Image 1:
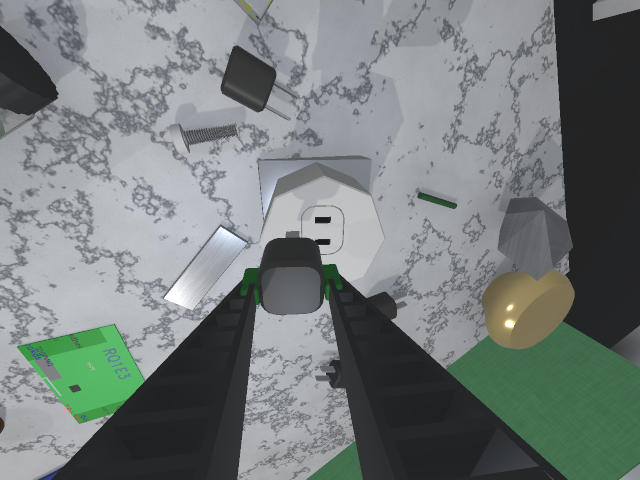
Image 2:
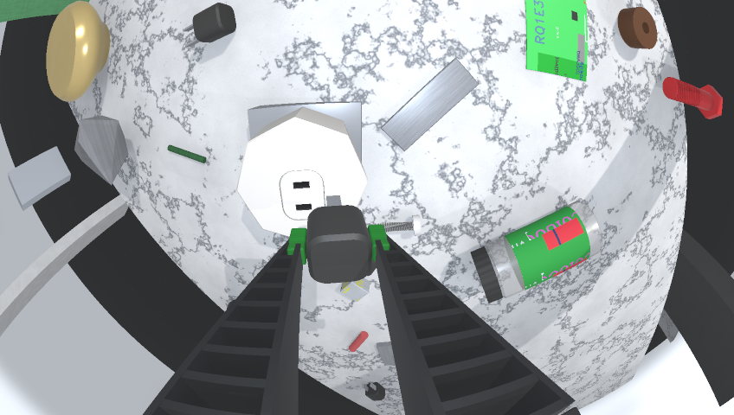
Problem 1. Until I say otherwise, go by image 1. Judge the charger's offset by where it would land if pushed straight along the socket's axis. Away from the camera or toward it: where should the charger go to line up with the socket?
Away from it

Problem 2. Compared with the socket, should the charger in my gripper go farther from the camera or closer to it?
It should go farther from the camera.

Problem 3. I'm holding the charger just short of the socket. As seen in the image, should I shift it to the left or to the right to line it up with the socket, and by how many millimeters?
To the right, 15.7 mm
